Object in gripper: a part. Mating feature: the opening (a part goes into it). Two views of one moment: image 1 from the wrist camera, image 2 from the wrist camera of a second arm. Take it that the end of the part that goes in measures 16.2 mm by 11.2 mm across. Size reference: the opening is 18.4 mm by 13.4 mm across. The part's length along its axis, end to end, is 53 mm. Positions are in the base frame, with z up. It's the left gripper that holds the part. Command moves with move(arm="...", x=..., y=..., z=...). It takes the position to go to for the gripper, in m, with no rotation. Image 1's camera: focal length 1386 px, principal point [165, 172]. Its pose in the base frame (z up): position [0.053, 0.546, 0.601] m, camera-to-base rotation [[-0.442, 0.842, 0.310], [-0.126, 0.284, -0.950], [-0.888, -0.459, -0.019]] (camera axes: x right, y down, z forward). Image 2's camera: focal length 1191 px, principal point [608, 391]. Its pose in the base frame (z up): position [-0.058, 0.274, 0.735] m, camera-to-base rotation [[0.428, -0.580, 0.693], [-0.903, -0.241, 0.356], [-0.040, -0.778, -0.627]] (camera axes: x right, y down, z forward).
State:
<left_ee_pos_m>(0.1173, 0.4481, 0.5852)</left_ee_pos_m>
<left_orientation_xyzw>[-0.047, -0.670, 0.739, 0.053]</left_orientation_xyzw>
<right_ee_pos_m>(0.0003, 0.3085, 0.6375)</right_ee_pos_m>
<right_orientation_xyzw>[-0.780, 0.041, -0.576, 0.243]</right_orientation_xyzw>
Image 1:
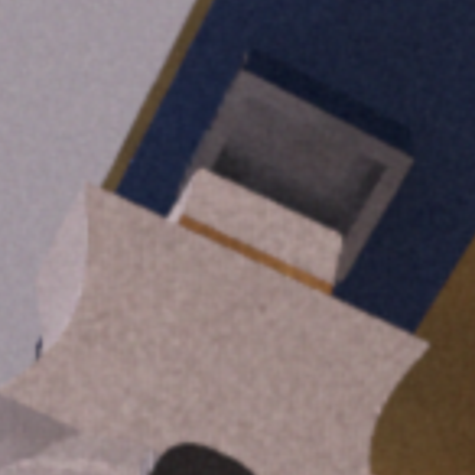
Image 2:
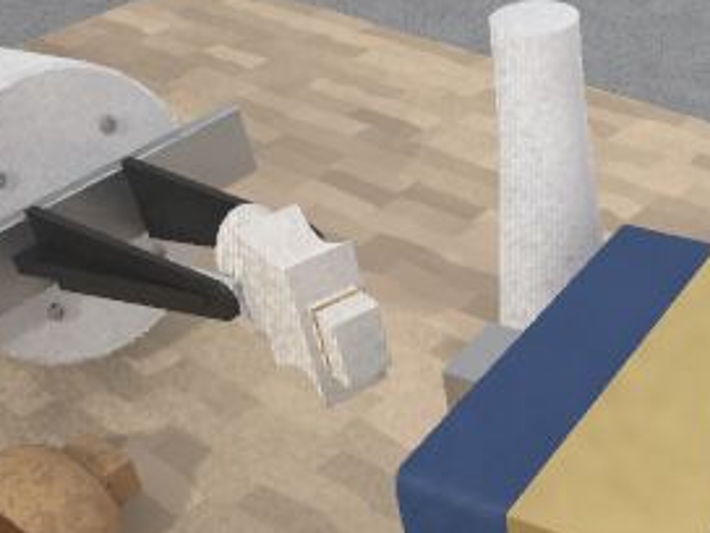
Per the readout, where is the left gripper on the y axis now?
0.4481 m
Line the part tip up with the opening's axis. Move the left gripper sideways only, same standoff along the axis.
move(arm="left", x=0.1180, y=0.4481, z=0.5812)
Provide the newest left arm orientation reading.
[-0.047, -0.670, 0.739, 0.053]
